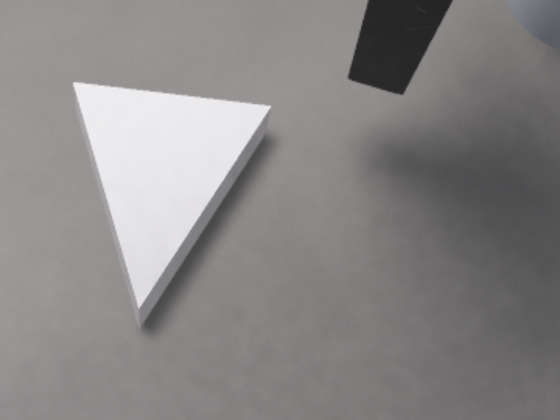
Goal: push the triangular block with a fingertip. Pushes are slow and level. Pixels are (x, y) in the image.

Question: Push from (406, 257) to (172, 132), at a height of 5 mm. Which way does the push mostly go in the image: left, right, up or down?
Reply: left

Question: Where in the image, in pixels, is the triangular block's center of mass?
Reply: (161, 173)

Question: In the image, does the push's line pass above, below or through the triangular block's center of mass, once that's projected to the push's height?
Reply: Above it

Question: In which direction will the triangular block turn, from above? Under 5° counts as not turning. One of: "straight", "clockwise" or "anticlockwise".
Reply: anticlockwise
